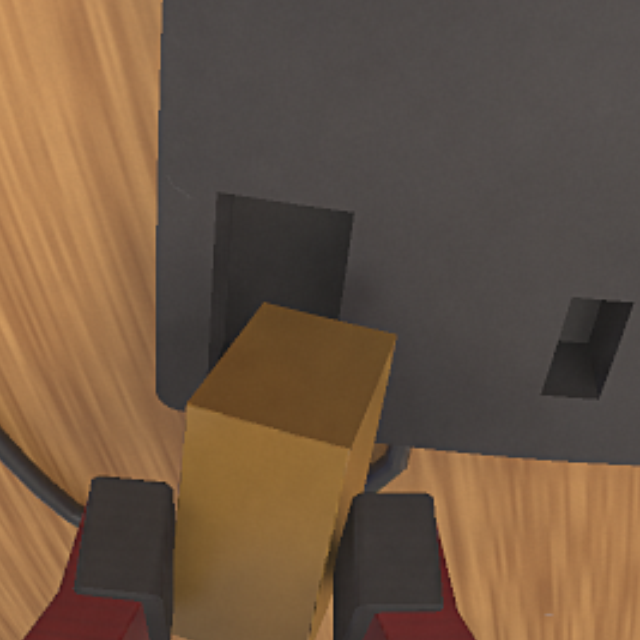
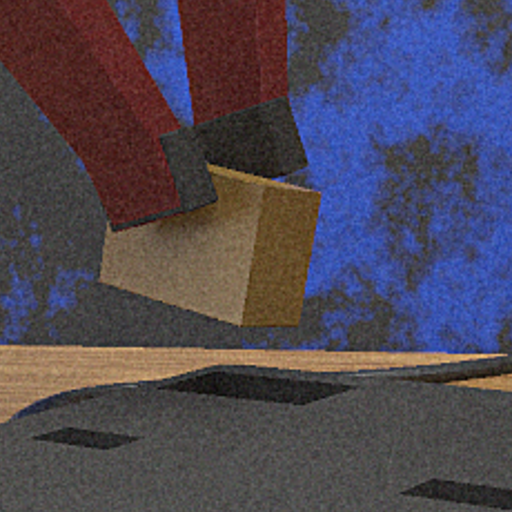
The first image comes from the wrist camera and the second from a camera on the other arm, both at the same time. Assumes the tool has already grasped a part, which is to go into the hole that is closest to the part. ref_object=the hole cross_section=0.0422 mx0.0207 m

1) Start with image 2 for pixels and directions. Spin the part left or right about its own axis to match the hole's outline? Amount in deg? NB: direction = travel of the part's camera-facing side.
0°

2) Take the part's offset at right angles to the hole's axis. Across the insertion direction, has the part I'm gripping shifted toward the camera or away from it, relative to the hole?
It has shifted toward the camera.

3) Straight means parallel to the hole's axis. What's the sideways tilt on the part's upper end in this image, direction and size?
Right, 14°

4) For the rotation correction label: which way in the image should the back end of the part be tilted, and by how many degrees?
Left, 14°

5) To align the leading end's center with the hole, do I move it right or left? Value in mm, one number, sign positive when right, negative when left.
11.0

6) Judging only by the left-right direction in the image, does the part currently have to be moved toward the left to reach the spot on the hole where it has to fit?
No

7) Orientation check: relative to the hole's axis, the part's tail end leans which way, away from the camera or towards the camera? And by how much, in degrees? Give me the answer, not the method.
0°
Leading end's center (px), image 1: (309, 434)
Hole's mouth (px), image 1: (274, 312)
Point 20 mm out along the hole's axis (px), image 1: (252, 396)
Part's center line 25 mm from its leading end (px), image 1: (256, 538)
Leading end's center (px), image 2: (198, 304)
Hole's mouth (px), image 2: (256, 387)
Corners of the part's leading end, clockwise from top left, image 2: (99, 282), (160, 284), (298, 327), (240, 327)
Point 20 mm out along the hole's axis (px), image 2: (248, 296)
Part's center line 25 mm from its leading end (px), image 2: (216, 186)
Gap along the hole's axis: 19.2 mm
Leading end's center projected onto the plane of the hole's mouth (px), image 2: (206, 392)
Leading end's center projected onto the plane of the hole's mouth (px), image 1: (324, 352)

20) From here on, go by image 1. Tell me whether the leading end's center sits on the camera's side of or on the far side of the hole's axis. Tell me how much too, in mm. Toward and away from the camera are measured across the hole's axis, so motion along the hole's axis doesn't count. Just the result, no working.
Far side, 6.1 mm

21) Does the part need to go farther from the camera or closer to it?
Closer to the camera, by 6.1 mm.

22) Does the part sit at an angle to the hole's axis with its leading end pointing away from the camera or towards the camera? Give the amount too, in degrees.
Away, 10°

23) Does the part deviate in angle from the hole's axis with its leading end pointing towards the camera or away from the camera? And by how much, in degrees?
Away, 10°
